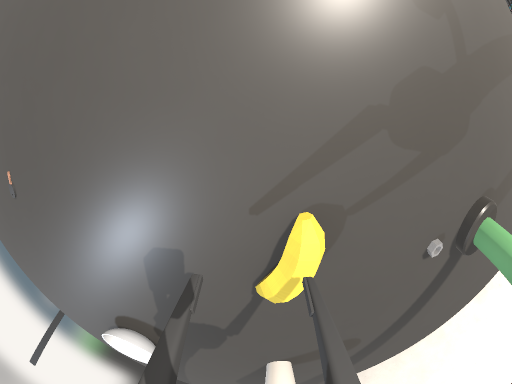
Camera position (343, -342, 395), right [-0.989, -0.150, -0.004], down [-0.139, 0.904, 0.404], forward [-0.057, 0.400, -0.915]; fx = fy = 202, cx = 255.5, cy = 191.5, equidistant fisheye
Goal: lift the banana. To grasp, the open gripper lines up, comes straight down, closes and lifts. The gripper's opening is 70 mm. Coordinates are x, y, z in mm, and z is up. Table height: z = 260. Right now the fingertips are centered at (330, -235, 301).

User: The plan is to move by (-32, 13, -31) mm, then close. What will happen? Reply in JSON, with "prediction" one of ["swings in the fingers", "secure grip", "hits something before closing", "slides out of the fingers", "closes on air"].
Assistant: {"prediction": "secure grip"}
